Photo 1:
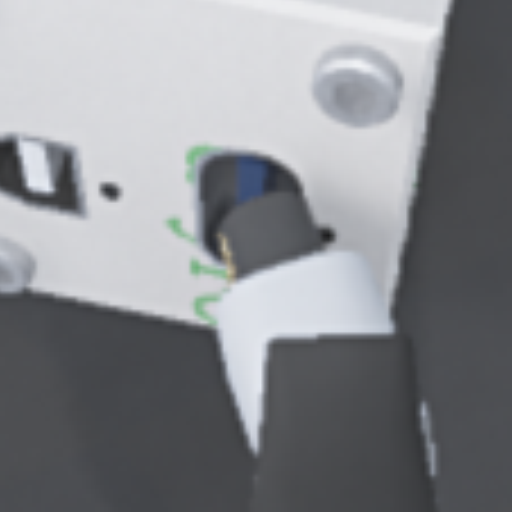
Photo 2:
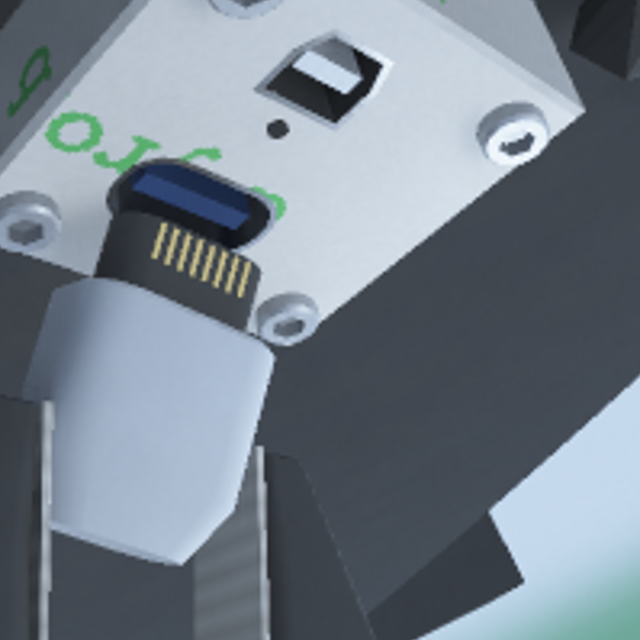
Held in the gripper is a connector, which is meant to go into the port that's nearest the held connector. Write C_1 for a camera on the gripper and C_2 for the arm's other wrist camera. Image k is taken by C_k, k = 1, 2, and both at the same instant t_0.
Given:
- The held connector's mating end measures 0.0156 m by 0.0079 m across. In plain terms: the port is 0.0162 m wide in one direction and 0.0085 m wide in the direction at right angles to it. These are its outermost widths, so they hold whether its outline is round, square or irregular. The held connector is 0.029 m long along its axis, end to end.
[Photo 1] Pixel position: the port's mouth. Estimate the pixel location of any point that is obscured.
x=247, y=217
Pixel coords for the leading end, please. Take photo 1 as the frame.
x=266, y=242
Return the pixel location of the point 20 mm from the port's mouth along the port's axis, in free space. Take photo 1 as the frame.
x=196, y=409
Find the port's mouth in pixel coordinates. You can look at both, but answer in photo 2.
x=193, y=208
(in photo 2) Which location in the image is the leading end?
x=187, y=245
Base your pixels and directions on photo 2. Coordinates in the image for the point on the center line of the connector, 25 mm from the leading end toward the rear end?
x=114, y=498
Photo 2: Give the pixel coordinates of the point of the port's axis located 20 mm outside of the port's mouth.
x=224, y=384
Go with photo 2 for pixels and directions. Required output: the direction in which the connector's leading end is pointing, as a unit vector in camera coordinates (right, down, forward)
[0.27, -0.95, 0.14]
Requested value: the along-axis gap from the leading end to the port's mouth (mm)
2.7 mm
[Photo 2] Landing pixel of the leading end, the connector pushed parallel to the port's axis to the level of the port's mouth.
x=183, y=223
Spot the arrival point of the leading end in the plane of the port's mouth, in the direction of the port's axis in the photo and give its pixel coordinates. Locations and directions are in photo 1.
x=272, y=218
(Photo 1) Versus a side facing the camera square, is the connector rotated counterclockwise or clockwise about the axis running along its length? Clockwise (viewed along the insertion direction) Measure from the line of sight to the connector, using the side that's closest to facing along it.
Clockwise
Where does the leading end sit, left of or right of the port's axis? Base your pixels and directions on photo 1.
Right
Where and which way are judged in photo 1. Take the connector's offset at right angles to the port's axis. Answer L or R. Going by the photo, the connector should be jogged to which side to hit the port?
L
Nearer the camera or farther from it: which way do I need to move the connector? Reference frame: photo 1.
Farther from it.
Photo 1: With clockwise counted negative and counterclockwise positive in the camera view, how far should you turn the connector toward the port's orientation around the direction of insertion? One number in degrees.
-5°
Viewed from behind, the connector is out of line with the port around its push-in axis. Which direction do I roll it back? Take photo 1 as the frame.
Clockwise
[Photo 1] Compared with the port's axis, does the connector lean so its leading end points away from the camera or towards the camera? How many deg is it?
Towards, 2 deg
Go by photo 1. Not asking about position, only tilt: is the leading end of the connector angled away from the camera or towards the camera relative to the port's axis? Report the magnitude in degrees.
Towards, 2 deg
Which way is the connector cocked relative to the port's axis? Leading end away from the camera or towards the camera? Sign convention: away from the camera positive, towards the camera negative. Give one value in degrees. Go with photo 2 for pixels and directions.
-18
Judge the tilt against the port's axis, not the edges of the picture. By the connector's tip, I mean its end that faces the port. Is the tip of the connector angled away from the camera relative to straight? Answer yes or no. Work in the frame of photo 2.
no
